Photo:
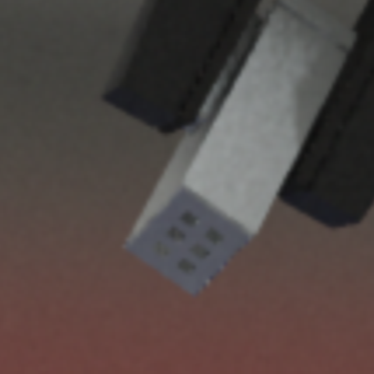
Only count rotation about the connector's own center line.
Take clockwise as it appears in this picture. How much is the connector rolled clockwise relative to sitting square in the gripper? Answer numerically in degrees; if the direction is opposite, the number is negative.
4

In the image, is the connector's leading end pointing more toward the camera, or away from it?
Toward
